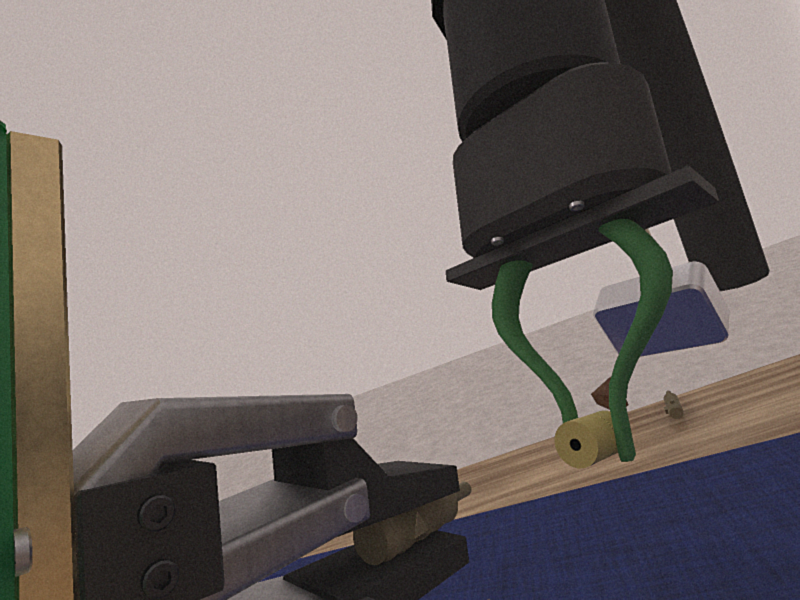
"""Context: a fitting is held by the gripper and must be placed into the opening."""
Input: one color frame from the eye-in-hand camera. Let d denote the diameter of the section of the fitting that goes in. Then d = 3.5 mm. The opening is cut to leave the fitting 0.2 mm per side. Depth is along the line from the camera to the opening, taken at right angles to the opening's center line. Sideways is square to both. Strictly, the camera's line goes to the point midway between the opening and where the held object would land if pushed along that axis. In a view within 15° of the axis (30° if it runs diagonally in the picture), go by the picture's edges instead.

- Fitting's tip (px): [465, 488]
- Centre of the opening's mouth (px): [575, 444]
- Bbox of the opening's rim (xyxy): [569, 438, 581, 451]
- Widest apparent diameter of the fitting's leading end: 15 px
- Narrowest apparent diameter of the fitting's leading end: 12 px
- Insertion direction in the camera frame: [0.73, 0.00, 0.68]
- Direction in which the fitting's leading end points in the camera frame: [0.59, 0.04, 0.81]
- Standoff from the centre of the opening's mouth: 0.053 m
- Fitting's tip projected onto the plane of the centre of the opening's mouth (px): [569, 447]
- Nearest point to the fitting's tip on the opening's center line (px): [472, 485]
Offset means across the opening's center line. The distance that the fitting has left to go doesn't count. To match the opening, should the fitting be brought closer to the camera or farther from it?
Closer
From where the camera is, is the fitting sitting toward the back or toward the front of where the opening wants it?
back
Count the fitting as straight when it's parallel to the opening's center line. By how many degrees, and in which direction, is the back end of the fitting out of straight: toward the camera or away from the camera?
10.2°, toward the camera
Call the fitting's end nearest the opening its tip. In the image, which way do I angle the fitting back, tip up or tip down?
Tip down
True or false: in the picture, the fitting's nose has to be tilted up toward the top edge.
False
